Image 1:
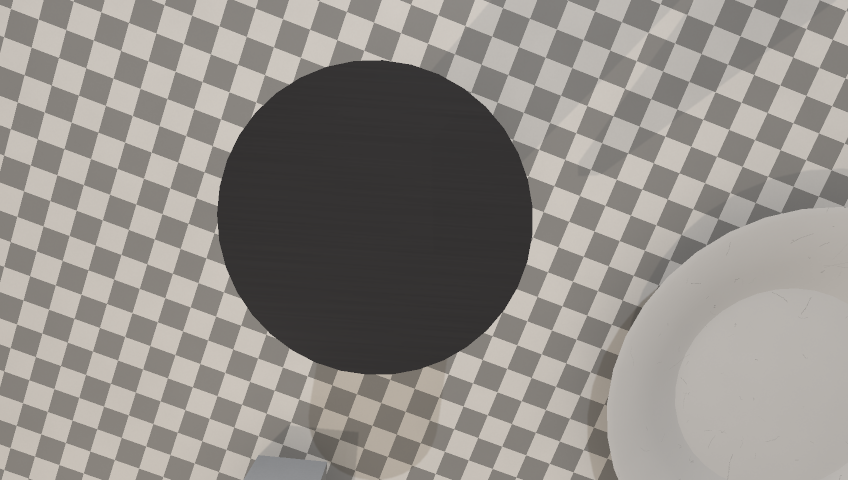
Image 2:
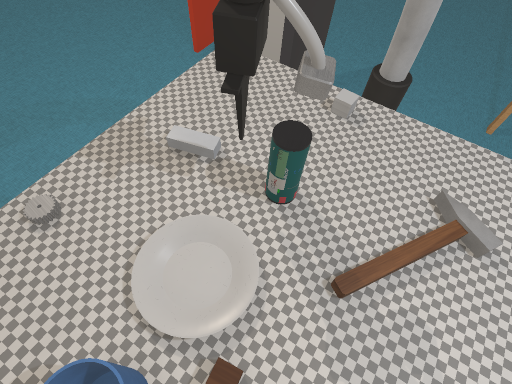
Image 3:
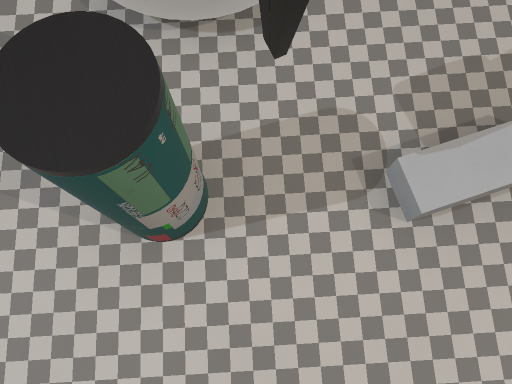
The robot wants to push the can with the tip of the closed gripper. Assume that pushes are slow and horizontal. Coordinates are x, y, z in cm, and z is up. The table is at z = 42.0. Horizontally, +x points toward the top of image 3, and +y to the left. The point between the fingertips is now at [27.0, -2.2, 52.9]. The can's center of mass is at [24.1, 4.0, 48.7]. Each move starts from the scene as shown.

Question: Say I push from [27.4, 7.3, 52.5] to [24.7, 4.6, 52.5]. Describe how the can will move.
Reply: It starts to tip over.

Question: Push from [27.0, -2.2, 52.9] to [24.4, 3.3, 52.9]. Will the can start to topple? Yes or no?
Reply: Yes

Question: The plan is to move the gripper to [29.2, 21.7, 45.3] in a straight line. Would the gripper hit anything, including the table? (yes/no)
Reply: yes

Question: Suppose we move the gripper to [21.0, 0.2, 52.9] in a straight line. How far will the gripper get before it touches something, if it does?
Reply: All the way
